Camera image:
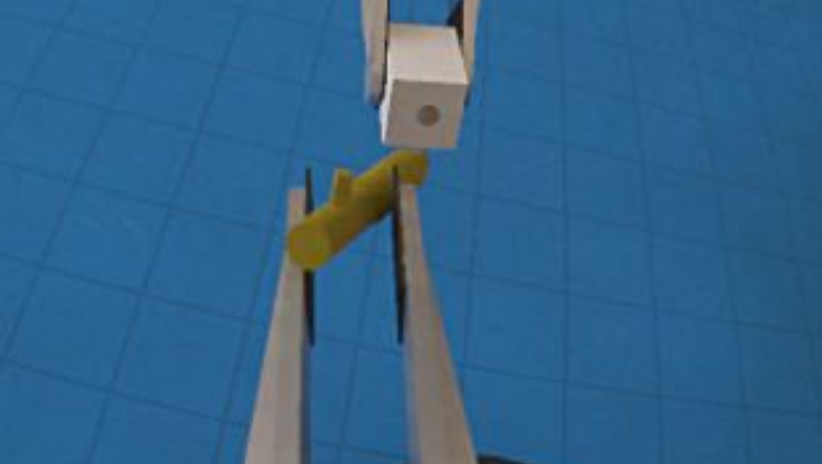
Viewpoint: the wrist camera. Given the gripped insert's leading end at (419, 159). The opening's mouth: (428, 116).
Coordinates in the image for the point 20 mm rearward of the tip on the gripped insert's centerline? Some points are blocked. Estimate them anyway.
(377, 192)
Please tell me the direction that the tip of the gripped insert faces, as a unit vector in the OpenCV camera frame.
[0.36, -0.17, 0.92]
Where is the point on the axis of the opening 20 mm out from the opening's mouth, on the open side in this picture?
(439, 189)
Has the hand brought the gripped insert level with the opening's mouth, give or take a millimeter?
no
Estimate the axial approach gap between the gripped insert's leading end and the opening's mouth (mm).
11.8
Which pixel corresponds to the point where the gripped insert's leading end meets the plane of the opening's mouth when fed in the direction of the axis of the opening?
(414, 118)
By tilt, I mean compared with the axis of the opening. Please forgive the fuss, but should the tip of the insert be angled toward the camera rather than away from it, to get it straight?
Yes
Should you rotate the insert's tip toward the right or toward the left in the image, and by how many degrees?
Toward the left, 19°
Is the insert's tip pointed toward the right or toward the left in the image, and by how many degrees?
Toward the right, 19°
